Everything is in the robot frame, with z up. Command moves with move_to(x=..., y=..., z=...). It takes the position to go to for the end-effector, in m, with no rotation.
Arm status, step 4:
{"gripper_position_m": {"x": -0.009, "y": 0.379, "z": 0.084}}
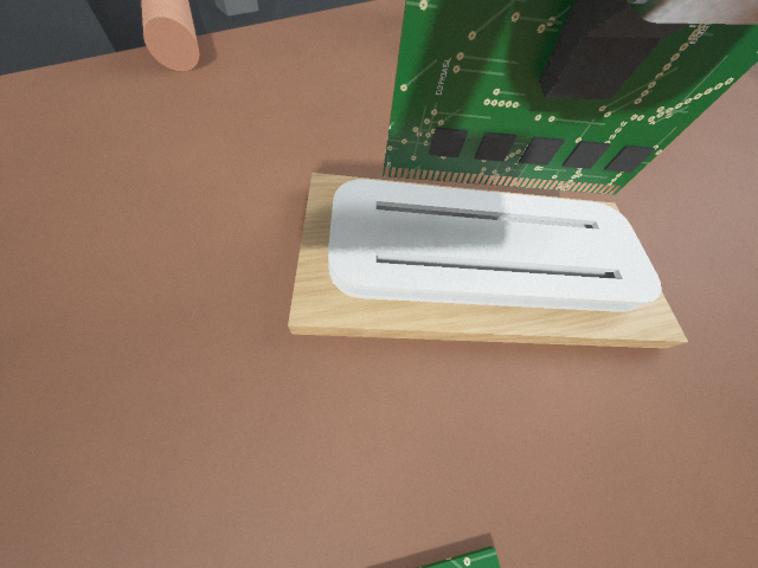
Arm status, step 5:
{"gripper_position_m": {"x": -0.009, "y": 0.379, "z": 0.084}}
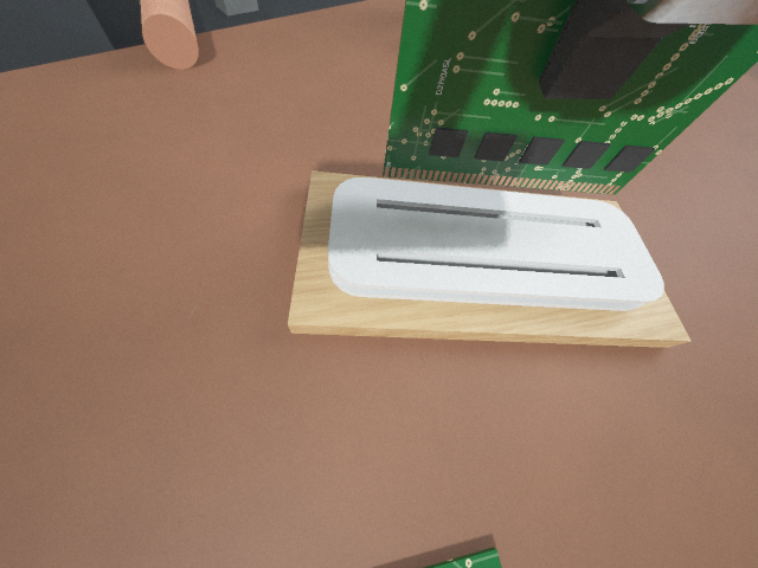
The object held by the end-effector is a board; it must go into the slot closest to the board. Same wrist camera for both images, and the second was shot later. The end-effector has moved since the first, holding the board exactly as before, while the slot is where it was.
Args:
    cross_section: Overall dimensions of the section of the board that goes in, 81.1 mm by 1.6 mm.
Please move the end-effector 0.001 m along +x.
move_to(x=-0.008, y=0.379, z=0.084)
